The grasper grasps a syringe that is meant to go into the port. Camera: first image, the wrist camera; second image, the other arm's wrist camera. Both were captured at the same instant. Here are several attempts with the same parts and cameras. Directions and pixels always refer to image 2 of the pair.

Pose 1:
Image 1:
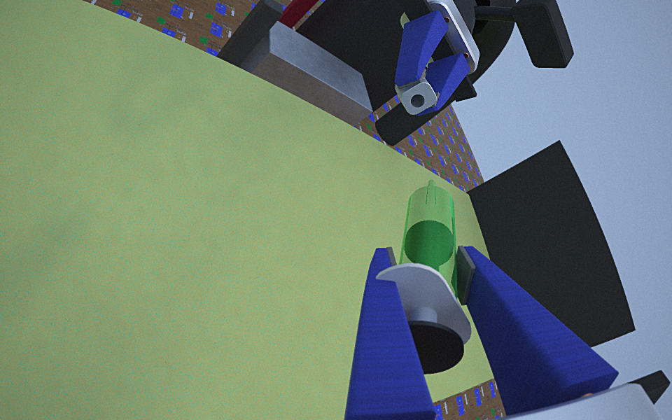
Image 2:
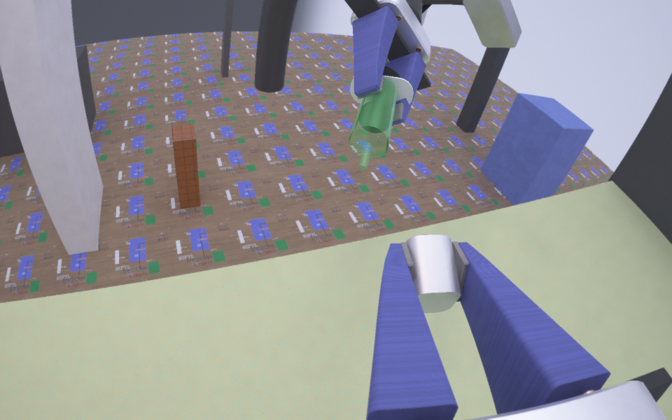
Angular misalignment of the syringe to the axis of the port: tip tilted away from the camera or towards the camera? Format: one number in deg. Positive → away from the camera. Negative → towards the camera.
-11
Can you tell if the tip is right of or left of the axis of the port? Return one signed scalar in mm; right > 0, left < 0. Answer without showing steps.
-22.9
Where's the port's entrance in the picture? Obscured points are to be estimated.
[422, 250]
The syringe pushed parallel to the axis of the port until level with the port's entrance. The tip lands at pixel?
[367, 267]
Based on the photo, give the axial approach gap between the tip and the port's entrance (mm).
55.4 mm

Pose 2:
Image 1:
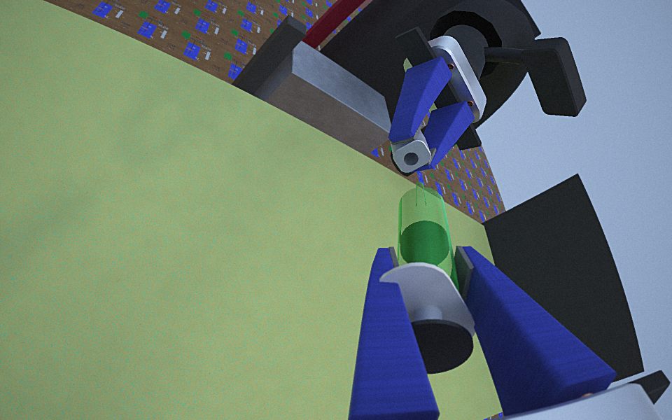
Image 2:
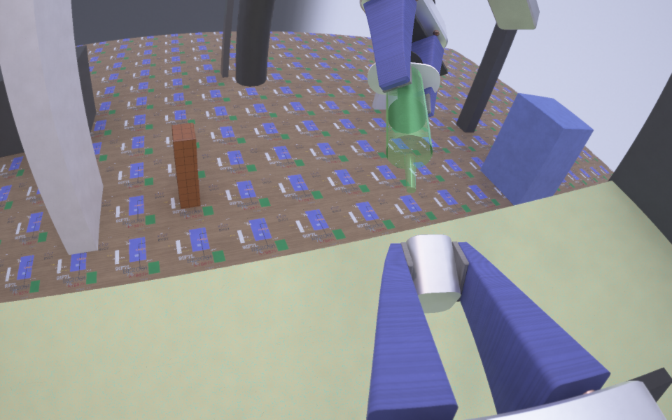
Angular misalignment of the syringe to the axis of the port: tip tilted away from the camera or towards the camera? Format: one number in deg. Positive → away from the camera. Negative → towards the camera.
-4
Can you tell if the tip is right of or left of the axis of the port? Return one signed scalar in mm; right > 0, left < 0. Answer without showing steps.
-0.9
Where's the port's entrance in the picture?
[422, 250]
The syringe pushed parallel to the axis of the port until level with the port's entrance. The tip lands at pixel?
[420, 249]
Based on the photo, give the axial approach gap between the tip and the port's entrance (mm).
29.0 mm

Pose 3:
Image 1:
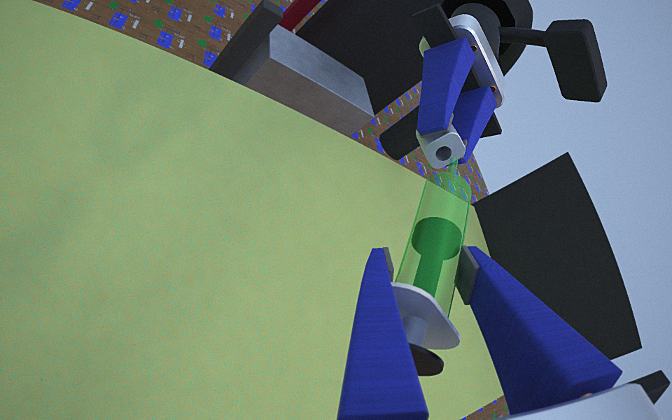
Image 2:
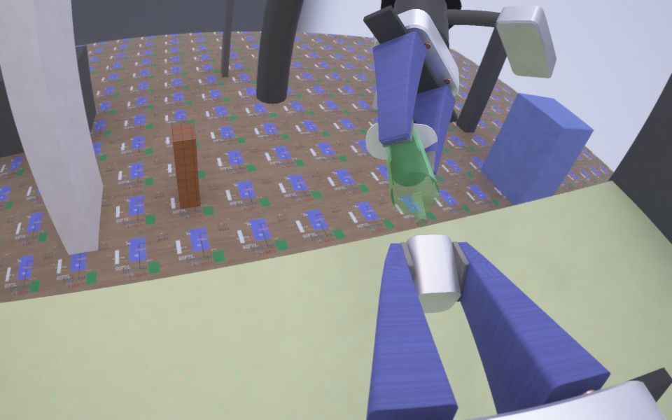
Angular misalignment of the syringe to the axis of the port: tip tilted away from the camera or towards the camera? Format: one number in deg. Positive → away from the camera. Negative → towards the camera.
-24
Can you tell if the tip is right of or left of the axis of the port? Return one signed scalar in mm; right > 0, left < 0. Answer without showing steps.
1.4
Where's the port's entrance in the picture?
[422, 250]
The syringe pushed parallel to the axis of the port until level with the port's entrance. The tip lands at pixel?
[425, 246]
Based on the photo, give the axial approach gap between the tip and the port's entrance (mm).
10.6 mm
